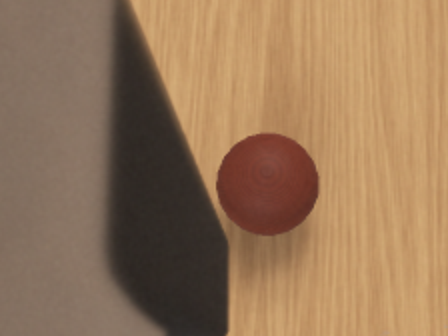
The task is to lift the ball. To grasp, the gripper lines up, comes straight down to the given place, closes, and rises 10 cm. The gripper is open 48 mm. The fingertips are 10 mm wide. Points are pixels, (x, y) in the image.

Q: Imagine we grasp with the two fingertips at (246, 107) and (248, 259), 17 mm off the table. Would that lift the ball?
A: Yes.
